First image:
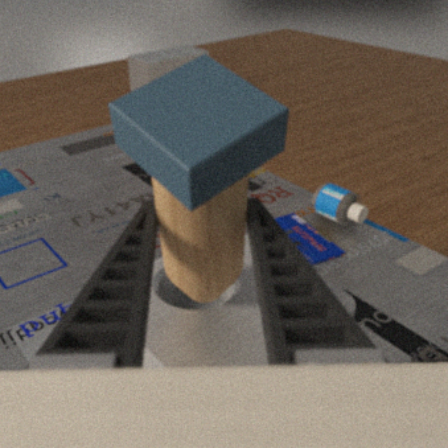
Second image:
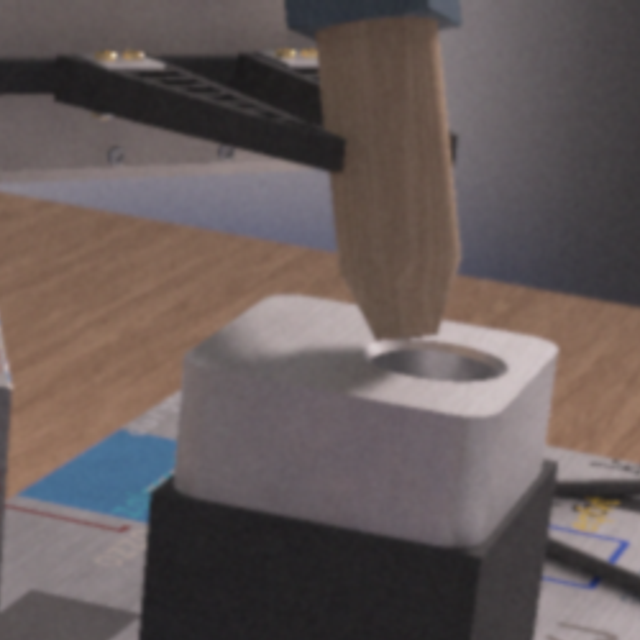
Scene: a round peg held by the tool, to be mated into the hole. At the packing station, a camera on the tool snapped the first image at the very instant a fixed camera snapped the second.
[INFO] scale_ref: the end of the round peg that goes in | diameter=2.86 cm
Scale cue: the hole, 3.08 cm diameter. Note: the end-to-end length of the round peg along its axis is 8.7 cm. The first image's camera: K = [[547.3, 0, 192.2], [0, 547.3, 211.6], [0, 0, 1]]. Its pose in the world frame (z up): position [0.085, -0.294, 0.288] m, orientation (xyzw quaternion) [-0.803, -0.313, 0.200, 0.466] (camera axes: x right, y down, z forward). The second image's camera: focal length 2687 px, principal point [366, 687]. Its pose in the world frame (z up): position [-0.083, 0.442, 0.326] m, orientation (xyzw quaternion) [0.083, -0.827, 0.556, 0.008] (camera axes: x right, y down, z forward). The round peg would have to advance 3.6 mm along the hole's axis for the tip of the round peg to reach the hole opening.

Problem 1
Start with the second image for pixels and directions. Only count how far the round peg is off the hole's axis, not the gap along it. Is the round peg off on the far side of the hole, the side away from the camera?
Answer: Yes

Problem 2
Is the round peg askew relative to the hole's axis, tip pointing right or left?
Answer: right

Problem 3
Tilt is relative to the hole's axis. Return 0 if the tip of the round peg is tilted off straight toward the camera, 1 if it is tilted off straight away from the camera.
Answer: 0

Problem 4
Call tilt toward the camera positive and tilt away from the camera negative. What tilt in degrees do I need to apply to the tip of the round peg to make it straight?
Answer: -17°

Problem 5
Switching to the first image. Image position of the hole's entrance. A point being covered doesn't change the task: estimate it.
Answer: [196, 281]

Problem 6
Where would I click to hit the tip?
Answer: [204, 285]

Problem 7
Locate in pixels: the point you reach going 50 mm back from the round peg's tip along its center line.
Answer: [201, 199]

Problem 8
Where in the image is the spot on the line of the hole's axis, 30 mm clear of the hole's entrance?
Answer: [194, 216]

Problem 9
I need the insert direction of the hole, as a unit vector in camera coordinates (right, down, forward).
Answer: [0.03, 0.87, 0.49]

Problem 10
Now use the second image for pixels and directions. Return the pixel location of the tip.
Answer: [406, 337]

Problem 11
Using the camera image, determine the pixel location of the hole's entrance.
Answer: [435, 360]

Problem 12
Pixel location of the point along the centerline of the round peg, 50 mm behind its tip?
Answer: [385, 122]

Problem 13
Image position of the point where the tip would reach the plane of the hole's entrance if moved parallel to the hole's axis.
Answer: [405, 352]

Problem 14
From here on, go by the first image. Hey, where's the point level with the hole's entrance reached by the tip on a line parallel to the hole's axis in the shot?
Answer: [205, 293]

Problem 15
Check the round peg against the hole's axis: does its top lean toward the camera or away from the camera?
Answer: toward

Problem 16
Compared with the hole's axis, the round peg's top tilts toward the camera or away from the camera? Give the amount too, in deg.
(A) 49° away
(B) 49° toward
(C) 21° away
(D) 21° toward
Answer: D
